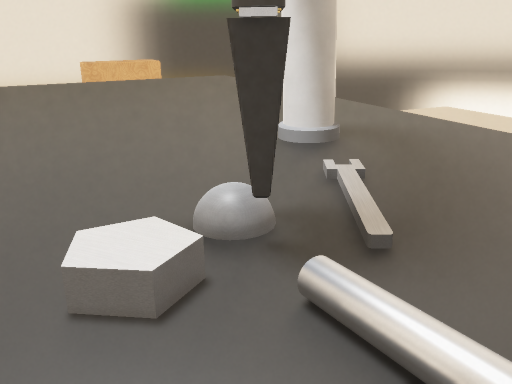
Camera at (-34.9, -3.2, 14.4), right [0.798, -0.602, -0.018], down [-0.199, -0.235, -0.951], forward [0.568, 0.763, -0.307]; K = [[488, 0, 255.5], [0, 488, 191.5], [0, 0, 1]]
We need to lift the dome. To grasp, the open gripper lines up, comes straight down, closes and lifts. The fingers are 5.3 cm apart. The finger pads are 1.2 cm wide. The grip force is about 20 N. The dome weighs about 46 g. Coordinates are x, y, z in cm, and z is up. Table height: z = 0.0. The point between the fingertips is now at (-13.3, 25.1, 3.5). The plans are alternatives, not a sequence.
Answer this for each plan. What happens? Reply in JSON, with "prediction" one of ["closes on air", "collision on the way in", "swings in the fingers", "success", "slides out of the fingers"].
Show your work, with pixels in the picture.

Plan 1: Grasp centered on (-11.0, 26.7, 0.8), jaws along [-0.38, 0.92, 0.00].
Open fingertips: (245, 201) and (301, 210)
Their height above the table: 0.8 cm
Way in: a finger hits the dome at (240, 191).
Answer: {"prediction": "collision on the way in"}

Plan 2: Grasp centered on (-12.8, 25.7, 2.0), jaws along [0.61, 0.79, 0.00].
Open fingertips: (263, 211) and (263, 189)
Their height above the table: 2.0 cm
Way in: clear.
The fingers overlap it by 0.8 cm from their tips.
They meet a corner or a slope.
That's too steep for friction to hold.
Answer: {"prediction": "slides out of the fingers"}
